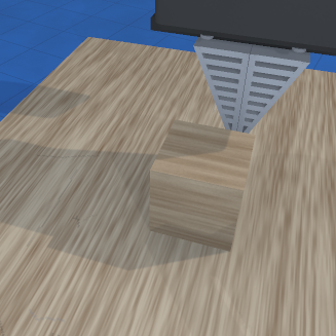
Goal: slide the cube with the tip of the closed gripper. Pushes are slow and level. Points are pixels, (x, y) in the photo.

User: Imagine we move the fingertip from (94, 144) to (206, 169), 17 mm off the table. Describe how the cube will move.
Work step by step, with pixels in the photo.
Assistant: In the photo, it goes mostly right.
The center of mass is at (201, 183).
The push's line passes above the center of mass.
Pushing right, above the center of mass, turns it clockwise.
Answer: It slides, and turns clockwise by about 25° (seen from above).
